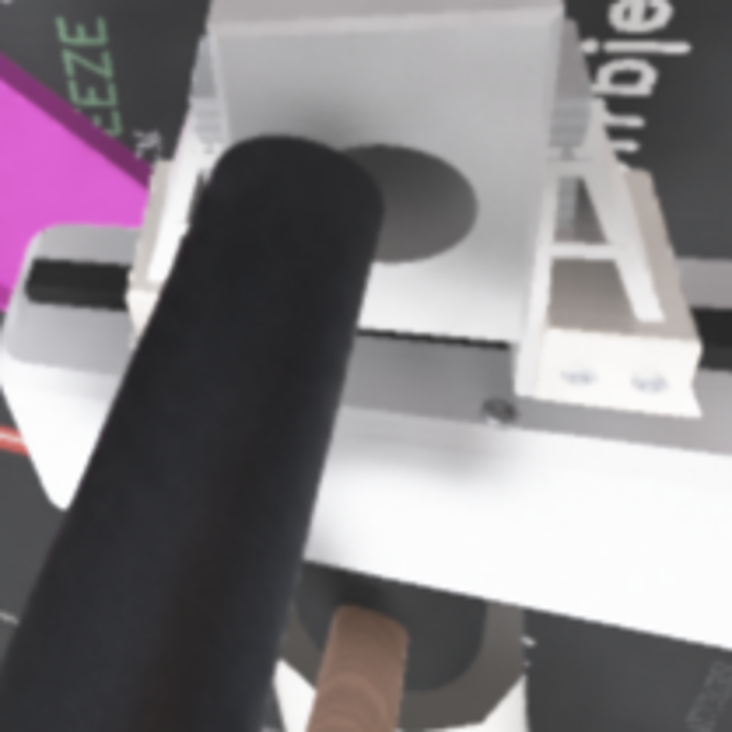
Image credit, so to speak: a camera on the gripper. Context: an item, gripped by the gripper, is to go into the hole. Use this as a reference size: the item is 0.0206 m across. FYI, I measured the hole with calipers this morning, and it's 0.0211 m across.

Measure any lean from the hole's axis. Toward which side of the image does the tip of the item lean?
Right
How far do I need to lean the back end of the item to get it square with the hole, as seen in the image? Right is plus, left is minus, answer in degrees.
9.0°
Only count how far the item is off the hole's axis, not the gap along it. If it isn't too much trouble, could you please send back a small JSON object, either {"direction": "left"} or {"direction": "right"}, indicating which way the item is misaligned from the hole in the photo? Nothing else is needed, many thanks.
{"direction": "left"}
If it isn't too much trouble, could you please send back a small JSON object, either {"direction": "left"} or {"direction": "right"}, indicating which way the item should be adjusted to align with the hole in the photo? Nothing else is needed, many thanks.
{"direction": "right"}
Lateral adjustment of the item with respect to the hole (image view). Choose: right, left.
Right
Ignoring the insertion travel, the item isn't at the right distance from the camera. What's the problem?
It's too close to the camera.
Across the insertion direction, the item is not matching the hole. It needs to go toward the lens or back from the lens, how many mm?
Back from the lens, 6 mm.
